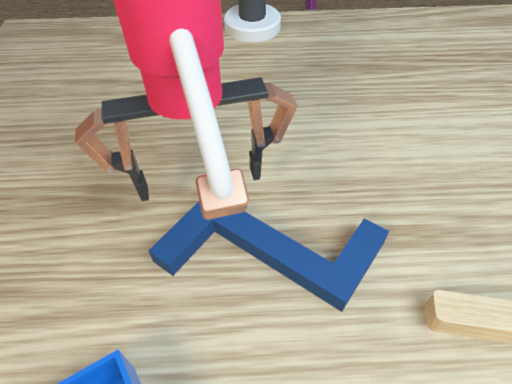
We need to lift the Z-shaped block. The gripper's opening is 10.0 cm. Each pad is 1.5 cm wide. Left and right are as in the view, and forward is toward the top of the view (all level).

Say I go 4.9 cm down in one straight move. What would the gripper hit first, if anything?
The table
